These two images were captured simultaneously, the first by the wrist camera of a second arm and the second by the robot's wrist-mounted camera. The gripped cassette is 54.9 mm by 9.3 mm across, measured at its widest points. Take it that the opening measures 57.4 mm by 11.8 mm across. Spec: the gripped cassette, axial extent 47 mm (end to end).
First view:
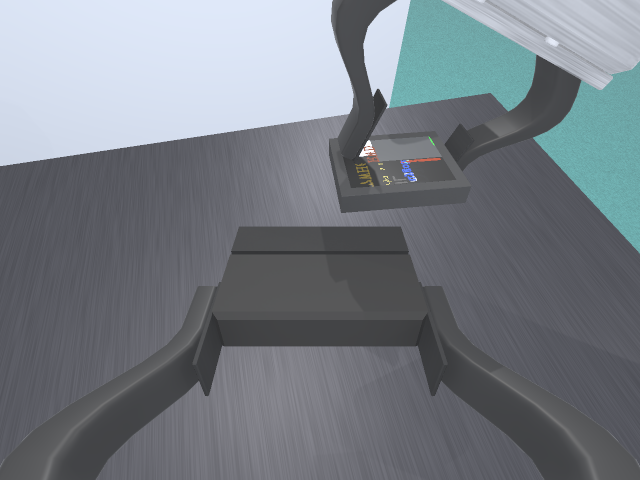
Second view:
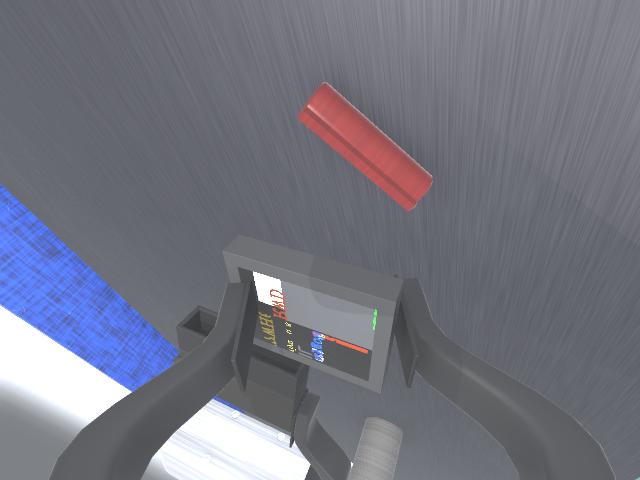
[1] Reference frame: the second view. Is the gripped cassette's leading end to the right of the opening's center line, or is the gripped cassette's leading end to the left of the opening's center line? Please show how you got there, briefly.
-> Leading end at (313, 355), opening at (243, 338)
Gap along the axis ≈ 18.5 mm
Pushed straight in, it lands at (309, 384)
Its miss has a component of 68.5 px to the right
Scale that way ≈ 2.33 px/mm
Offset = 68.5 / 2.33 = 29.4 mm
=> right
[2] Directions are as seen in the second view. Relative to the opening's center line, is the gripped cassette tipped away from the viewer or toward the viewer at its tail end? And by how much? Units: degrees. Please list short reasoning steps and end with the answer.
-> Leading end at (313, 355)
30 mm back along its center line: (310, 302)
If it were straight, that would be at (323, 297)
The difference has a component of 5.5 px toward the viewer
At about 2.12 px/mm, that's 5.5 / 2.12 = 2.6 mm
Its tail end leans asin(2.6 / 30) = 5° that way, so its leading end points away from the viewer
=> 5° toward
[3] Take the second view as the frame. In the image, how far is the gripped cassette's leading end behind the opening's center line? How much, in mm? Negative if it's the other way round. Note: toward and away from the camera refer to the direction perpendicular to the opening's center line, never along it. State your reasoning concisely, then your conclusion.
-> The second view: leading end at (313, 355), opening at (243, 338)
The first view: leading end at (405, 199), opening at (319, 242)
Let g be the gap along the axis, d the offset away from the second view's camera, and s the offset to the right in the second view
s ≈ 29.4 mm
In the second view it looks -8.1 mm out along the axis: 0.65 g + 0.75 d - 0.1 s = -8.1
In the first view it looks 17.9 mm out along the axis: 0.62 g - 0.71 d - 0.33 s = 17.9
Solving: g = 18.4 mm, d = -22.8 mm
=> -22.8
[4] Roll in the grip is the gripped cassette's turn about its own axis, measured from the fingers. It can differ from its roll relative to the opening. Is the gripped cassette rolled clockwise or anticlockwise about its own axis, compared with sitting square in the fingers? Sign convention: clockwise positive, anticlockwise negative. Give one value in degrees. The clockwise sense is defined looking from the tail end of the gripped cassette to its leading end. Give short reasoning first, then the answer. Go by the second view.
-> Across its leading end, its midline runs from (252, 332) to (384, 382)
Square in the fingers, that would run from (241, 357) to (385, 353)
So it's rolled about 25° clockwise
=> +25
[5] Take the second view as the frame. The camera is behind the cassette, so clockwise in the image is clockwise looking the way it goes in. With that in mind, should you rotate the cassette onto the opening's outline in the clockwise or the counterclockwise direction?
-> Rotate it in the counterclockwise direction.
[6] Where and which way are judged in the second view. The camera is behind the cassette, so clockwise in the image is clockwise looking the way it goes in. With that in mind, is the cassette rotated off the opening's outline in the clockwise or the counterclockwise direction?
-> It's rotated off in the clockwise direction.
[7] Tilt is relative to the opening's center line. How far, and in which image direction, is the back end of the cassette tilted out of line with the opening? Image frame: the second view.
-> 8° to the left
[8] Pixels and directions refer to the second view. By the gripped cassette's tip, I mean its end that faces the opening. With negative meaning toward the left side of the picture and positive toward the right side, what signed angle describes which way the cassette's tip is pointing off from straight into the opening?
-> +8°
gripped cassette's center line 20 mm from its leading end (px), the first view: (394, 172)
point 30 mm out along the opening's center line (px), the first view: (319, 202)
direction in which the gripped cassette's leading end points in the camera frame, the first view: [0.09, 0.71, -0.69]
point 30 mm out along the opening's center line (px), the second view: (242, 288)
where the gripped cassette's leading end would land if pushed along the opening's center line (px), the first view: (415, 225)
